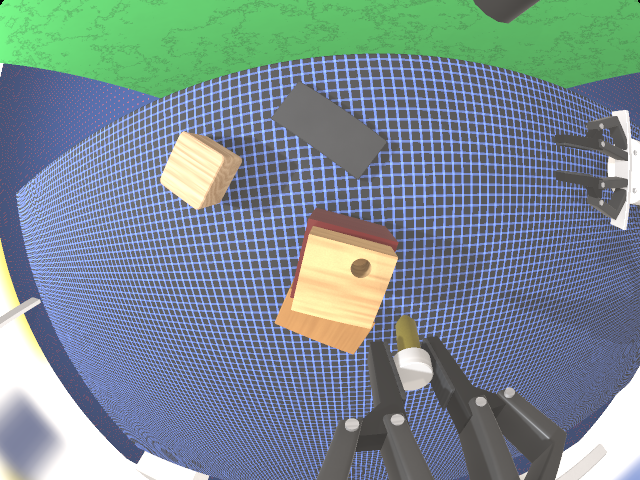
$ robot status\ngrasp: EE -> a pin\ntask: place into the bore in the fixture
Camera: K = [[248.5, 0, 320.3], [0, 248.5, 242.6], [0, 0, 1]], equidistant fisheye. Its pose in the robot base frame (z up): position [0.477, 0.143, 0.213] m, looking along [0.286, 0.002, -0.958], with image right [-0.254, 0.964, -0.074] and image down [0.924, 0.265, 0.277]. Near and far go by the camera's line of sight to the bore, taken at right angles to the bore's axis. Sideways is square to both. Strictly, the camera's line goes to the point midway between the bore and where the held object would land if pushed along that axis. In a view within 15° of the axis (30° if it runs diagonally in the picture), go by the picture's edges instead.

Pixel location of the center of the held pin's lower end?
(404, 318)

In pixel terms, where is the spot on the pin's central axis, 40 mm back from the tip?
(411, 364)

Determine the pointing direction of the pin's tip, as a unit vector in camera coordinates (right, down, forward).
[0.21, -0.28, 0.94]

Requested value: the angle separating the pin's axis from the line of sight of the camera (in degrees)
34°

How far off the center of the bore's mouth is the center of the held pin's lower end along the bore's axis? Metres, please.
0.014 m

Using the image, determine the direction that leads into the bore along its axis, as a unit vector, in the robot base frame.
[0.00, 0.00, -1.00]

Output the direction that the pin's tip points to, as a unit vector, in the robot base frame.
[-0.04, 0.13, -0.99]

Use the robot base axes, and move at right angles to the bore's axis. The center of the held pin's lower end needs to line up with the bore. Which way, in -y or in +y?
-y

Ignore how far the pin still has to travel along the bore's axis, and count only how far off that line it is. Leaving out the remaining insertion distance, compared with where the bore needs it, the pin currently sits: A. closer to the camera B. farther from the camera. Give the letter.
B

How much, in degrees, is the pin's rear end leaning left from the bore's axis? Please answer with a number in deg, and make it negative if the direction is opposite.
+7

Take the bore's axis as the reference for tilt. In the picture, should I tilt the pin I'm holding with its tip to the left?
Yes

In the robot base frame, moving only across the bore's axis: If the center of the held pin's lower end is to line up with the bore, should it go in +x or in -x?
-x

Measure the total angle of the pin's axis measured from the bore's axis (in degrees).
8°

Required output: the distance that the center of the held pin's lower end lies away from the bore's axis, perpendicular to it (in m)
0.039 m
